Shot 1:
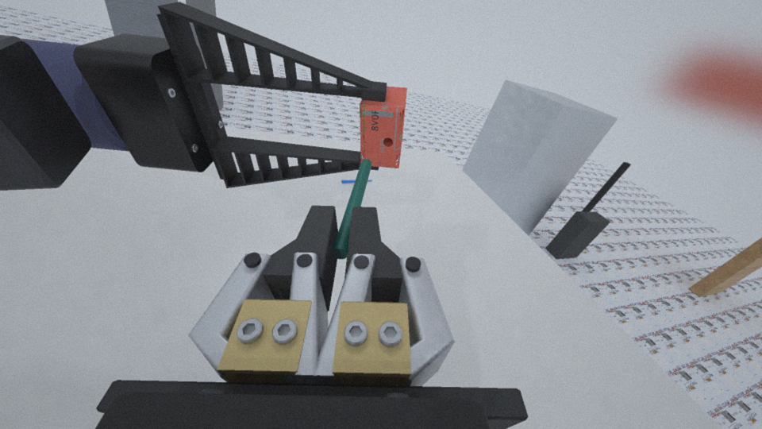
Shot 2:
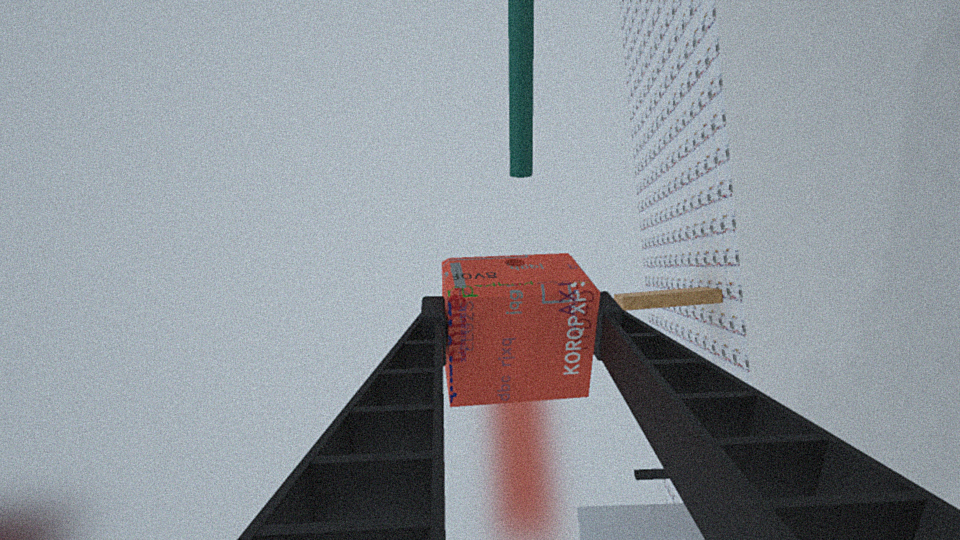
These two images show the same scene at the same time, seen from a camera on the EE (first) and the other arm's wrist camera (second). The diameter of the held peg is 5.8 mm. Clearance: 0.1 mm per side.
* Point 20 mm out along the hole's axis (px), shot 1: x=384, y=159
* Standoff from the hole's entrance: 27.4 mm
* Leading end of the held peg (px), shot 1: x=366, y=163
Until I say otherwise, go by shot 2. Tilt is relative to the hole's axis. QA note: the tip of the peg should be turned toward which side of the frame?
Left
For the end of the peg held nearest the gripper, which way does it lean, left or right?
left
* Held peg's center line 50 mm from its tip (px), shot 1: x=347, y=227
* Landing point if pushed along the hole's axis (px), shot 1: x=373, y=139
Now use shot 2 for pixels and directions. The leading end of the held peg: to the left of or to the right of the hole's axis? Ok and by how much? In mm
Right, 0.7 mm
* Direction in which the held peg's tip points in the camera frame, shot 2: [0.03, 0.92, 0.39]
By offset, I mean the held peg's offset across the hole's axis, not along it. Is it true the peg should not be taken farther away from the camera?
No
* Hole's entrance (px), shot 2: x=515, y=262
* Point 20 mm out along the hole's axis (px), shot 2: x=517, y=194
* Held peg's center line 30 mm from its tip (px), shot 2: x=521, y=45
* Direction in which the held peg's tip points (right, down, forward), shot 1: [0.11, -0.65, 0.75]
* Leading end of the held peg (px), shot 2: x=521, y=175
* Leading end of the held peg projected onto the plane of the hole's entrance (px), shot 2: x=517, y=274
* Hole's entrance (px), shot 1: x=388, y=142
